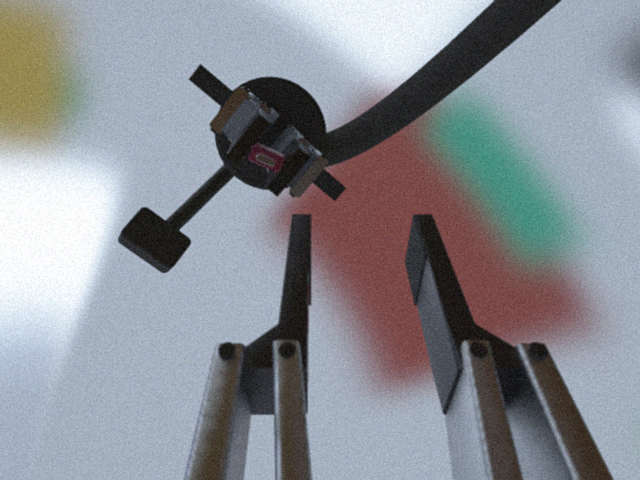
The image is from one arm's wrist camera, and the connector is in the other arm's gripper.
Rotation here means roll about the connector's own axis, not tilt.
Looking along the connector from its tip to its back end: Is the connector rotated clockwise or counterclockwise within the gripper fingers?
counterclockwise
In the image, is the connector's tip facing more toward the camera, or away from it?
toward
